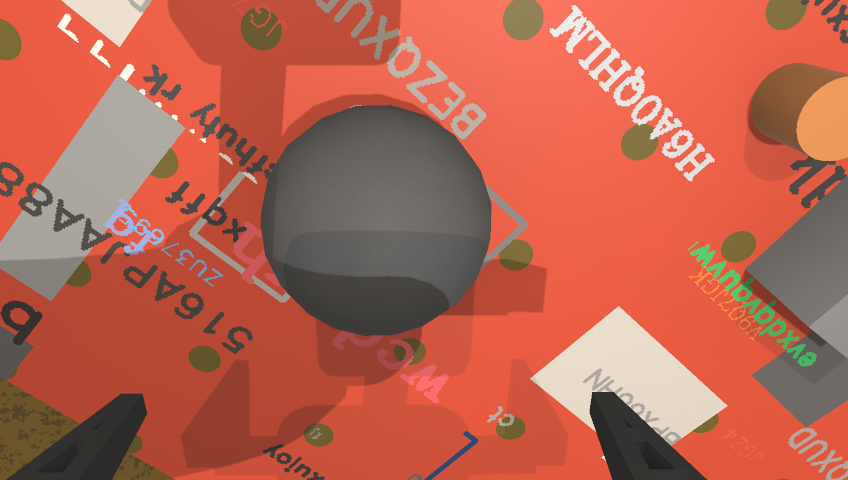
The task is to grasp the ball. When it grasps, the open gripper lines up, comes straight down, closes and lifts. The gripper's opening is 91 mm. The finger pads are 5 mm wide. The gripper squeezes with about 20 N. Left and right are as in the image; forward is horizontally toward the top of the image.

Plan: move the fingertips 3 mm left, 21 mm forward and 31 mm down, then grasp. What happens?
It slips out of the fingers as they lift.
